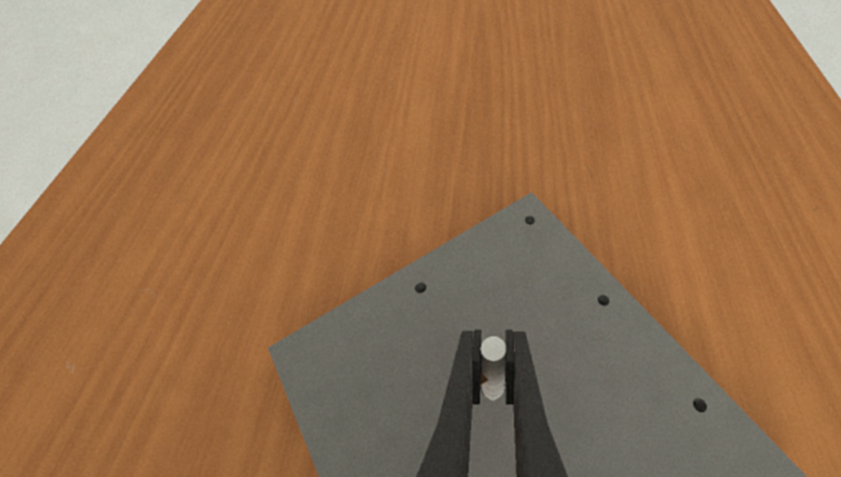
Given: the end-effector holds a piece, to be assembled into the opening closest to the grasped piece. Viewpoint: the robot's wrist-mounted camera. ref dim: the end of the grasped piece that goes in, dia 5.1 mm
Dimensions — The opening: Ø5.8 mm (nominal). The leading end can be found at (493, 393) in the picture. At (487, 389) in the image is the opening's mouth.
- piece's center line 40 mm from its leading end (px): (493, 358)
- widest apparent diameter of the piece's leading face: 13 px
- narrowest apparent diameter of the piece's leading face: 12 px
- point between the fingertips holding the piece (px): (493, 350)
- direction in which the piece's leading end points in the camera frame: [-0.01, 0.64, 0.77]
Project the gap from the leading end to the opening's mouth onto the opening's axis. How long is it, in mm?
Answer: Can't tell exactly from nearly end-on: roughly 0 to 20 mm. A side view would help.
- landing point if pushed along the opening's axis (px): (493, 397)
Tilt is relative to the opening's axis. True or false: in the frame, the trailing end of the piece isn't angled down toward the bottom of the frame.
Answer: True
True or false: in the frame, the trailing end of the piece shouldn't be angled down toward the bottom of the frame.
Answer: False
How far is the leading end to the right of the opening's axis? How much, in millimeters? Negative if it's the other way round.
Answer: 2.3
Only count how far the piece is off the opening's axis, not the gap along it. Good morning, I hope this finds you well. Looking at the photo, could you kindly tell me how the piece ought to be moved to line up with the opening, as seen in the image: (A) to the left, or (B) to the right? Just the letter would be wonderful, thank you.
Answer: A
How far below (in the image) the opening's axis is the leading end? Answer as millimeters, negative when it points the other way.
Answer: 3.3
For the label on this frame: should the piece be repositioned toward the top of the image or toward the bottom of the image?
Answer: Top
